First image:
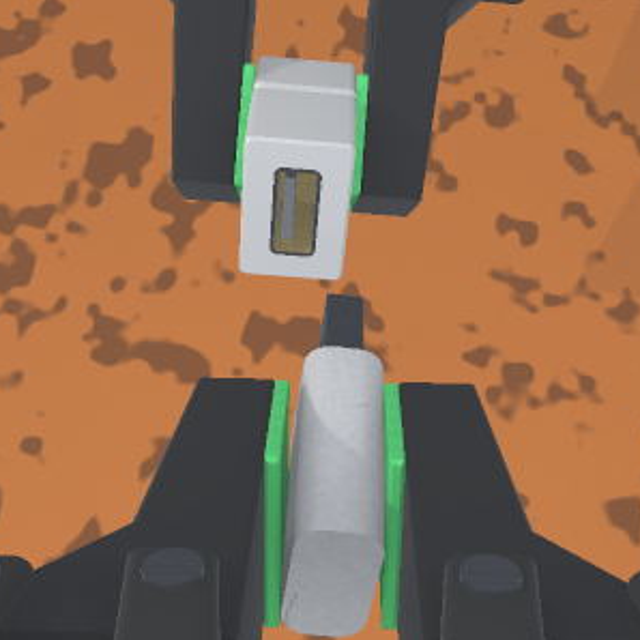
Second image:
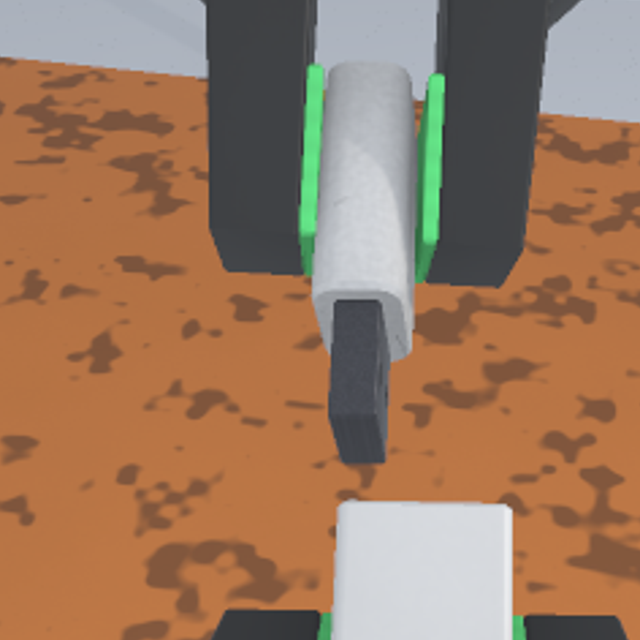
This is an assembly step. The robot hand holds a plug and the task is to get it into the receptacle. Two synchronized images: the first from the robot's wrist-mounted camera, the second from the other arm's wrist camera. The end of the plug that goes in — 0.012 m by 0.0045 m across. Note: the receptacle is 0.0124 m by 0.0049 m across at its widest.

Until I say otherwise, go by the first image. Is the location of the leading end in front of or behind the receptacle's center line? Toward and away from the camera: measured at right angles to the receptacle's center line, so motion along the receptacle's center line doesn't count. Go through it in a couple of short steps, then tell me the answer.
The first image: leading end at (338, 331), receptacle at (295, 213)
The second image: leading end at (357, 441), receptacle at (424, 542)
Let g be the gap along the axis, d the offset away from the first image's camera, and s the offset to the right in the first image
s ≈ 6.3 mm
In the first image it looks 14.1 mm out along the axis: 0.56 g + 0.82 d - 0.03 s = 14.1
In the second image it looks 9.3 mm out along the axis: 0.95 g - 0.31 d + 0.01 s = 9.3
Solving: g = 12.6 mm, d = 8.8 mm
So: behind
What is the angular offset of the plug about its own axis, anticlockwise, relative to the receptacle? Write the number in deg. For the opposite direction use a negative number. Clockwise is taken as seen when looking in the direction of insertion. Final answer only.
-3
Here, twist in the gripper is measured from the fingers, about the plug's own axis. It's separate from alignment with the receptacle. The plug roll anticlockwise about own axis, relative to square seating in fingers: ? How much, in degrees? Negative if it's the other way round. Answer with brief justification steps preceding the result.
Across its leading end, its midline runs from (320, 329) to (356, 333)
Square in the fingers, that would run from (320, 330) to (356, 331)
So it's rolled about 7° clockwise
So: -7
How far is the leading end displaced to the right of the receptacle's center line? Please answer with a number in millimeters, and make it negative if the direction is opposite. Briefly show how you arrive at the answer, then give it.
Leading end at (338, 331), receptacle at (295, 213)
Gap along the axis ≈ 12.6 mm
Pushed straight in, it lands at (340, 269)
Its miss has a component of 48.0 px to the right
Scale that way ≈ 7.65 px/mm
Offset = 48.0 / 7.65 = 6.3 mm
So: 6.3
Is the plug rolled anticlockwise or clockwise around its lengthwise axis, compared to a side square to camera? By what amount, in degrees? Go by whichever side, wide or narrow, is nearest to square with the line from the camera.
7° clockwise
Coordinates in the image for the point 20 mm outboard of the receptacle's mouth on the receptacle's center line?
(286, 312)
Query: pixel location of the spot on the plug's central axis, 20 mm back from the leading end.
(335, 450)
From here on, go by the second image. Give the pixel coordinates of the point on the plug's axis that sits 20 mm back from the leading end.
(366, 256)
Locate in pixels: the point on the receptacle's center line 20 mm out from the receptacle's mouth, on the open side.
(429, 332)
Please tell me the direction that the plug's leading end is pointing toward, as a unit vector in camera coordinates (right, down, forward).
[-0.01, 0.92, -0.39]
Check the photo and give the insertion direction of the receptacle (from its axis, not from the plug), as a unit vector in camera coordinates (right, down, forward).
[-0.01, 0.92, -0.39]
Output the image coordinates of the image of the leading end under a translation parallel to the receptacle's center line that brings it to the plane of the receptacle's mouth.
(352, 569)
